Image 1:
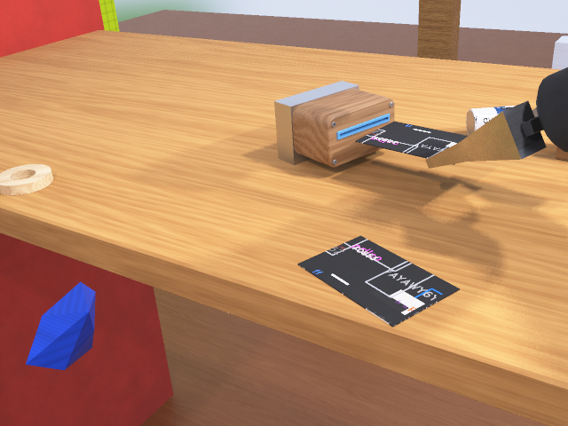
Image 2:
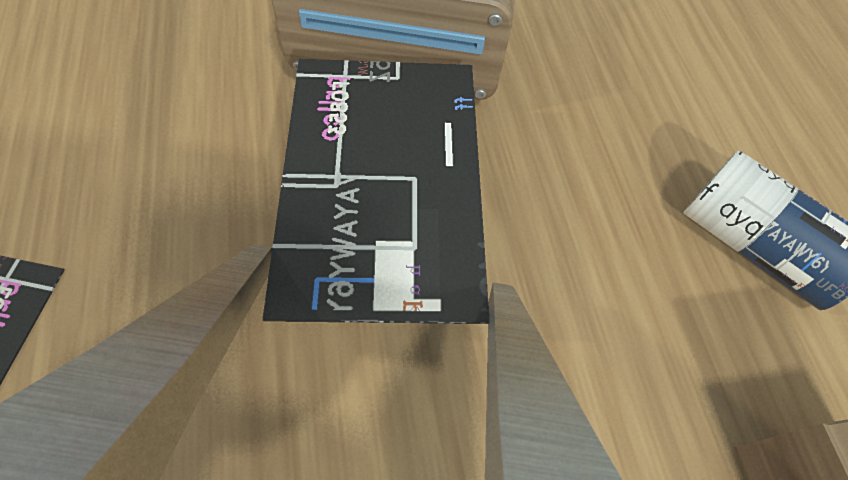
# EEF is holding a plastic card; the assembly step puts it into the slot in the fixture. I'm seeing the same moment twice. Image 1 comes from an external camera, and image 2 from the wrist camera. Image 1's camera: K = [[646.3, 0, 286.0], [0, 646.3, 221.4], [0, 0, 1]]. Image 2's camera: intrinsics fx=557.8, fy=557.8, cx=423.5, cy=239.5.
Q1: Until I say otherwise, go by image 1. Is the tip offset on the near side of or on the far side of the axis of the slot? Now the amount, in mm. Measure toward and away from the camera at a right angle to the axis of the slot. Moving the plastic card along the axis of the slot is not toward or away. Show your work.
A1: Image 1: tip at (375, 131), slot at (364, 126)
Image 2: tip at (386, 62), slot at (391, 33)
Let g be the gap along the axis, d the offset away from image 1's camera, and s the offset downward in image 1
s ≈ 0.9 mm
In image 1 it looks 9.2 mm out along the axis: 0.74 g + 0.67 d = 9.2
In image 2 it looks 0.7 mm across the axis (right is positive): 0.96 d - 0.28 s = 0.7
Solving: g = 11.5 mm, d = 1.0 mm
=> Far side, 1.0 mm
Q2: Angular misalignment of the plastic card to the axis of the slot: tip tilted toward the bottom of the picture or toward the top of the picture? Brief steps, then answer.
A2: Tip at (375, 131)
50 mm back along its center line: (429, 142)
If it were straight, that would be at (423, 146)
The difference has a component of 5.6 px toward the top of the picture
At about 1.35 px/mm, that's 5.6 / 1.35 = 4.1 mm
Its back end leans asin(4.1 / 50) = 5° that way, so its tip points toward the bottom of the picture
=> Down
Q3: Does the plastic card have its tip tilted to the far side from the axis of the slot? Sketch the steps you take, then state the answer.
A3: If it were straight, the plastic card would be seen about 49° from end-on
It's seen about 57° from end-on
Its back end leans 57 - 49 = 8° to the far side, so its tip points to the near side
=> No
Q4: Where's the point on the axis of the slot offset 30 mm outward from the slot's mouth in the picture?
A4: (391, 135)
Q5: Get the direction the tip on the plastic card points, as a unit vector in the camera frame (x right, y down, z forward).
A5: [-0.74, -0.26, 0.62]
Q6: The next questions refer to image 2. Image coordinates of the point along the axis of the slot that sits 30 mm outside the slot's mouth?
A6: (373, 103)
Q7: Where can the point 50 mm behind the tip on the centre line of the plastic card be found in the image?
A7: (381, 196)
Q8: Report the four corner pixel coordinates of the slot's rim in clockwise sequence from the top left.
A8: (305, 17), (477, 43), (476, 49), (306, 23)
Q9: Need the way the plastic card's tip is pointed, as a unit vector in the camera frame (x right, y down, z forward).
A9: [-0.01, -0.88, 0.48]
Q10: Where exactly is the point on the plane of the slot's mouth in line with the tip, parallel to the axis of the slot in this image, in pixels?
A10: (392, 36)
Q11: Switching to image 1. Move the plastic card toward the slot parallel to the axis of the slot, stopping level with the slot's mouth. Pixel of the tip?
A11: (365, 127)
